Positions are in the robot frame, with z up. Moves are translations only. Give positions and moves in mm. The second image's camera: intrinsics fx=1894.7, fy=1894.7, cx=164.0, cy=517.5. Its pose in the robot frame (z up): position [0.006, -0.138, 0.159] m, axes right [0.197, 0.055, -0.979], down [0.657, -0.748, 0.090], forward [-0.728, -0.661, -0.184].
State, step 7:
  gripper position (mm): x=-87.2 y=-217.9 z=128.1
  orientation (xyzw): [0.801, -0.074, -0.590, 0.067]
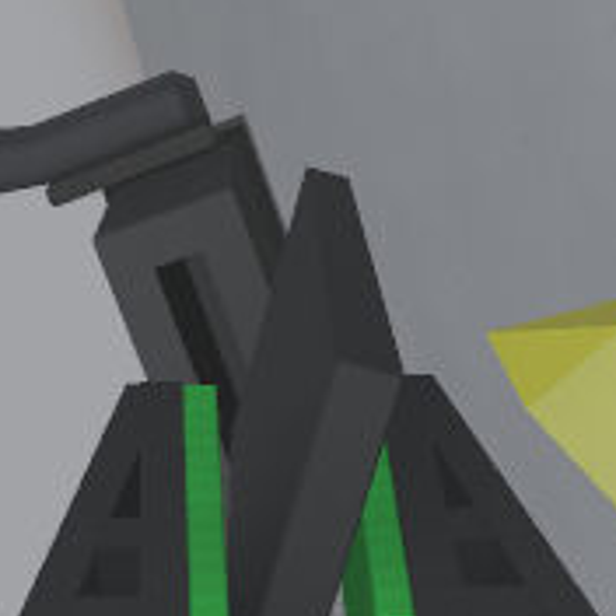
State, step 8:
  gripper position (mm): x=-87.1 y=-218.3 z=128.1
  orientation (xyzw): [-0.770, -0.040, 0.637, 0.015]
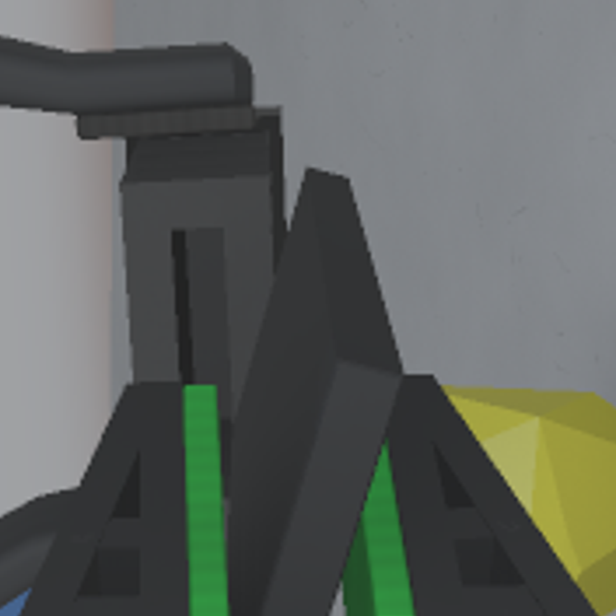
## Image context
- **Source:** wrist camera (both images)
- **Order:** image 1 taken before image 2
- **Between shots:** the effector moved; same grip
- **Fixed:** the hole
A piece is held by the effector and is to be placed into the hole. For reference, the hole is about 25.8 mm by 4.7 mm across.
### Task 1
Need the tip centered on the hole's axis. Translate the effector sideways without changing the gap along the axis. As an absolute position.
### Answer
x=-86.6 y=-224.4 z=135.6

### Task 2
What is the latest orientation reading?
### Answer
[-0.770, -0.040, 0.637, 0.015]

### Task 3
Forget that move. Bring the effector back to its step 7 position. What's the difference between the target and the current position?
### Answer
x=-0.1 y=0.4 z=0.0

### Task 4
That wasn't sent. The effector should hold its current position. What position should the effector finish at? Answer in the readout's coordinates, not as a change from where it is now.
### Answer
x=-87.1 y=-218.3 z=128.1
